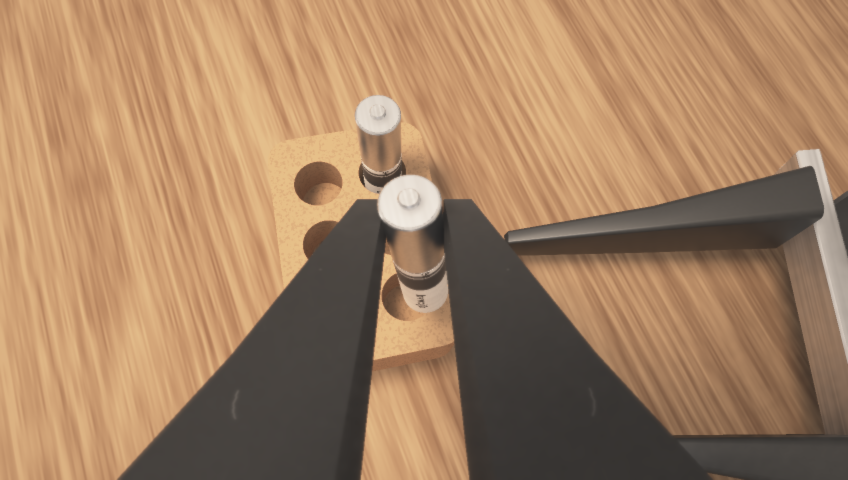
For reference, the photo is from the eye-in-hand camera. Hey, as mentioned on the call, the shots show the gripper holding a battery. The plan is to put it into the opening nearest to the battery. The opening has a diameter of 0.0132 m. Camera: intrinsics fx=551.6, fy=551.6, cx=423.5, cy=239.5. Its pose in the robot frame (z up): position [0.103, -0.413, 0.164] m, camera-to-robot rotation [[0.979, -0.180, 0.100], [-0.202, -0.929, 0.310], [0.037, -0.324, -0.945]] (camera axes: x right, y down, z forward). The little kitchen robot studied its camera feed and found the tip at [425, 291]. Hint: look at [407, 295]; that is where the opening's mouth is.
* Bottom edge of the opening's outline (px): [406, 321]
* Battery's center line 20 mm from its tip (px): [419, 258]
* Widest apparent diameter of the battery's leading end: 43 px
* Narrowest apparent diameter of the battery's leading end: 41 px
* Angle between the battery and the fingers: 48°
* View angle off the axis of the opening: 13°
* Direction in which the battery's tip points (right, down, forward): [0.06, 0.42, 0.91]

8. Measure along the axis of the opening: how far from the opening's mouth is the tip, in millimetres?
Hard to tell when looking along the axis: roughly 11 to 26 mm. A look from the side would help.
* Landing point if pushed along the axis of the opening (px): [423, 303]

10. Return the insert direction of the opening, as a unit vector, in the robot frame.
[0.00, 0.00, -1.00]

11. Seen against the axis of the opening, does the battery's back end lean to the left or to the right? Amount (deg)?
6° left

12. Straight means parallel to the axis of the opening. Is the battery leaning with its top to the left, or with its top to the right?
Top to the left

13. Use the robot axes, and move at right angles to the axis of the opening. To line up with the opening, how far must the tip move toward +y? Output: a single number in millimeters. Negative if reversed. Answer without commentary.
3

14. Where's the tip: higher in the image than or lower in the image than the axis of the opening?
Lower

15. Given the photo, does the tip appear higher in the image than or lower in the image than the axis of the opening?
Lower

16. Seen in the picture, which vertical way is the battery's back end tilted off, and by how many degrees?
Up, 6°

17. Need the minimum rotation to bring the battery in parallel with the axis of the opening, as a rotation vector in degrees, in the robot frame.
[7, 4, 0]
